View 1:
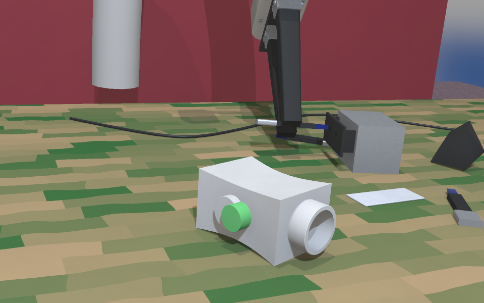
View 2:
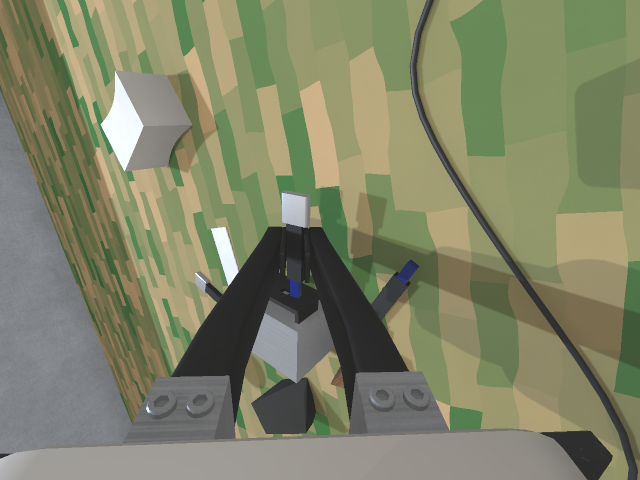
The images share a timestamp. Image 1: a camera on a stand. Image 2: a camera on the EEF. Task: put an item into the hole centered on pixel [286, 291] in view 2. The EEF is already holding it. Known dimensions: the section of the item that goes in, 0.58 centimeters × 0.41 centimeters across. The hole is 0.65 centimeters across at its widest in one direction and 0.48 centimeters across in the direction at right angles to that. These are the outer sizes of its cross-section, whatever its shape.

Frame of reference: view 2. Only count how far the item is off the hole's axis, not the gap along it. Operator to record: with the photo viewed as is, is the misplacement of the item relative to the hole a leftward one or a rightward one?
Rightward
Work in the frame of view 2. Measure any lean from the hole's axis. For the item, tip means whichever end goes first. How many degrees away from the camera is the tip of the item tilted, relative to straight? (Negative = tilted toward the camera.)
2°
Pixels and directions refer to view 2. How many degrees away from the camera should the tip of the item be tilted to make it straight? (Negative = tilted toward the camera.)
-2°
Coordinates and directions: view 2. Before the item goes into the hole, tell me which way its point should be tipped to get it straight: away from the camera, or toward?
Toward
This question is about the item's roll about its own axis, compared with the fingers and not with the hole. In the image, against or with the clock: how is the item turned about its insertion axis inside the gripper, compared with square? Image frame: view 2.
with the clock
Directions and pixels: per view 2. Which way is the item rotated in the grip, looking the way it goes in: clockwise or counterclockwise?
clockwise
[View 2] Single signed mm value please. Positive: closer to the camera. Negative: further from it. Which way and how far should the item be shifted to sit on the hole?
-5.4
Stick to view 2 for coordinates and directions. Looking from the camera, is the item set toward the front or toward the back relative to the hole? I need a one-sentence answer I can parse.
It is set toward the front.
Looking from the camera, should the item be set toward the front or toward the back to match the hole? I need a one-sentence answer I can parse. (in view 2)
It should be set toward the back.
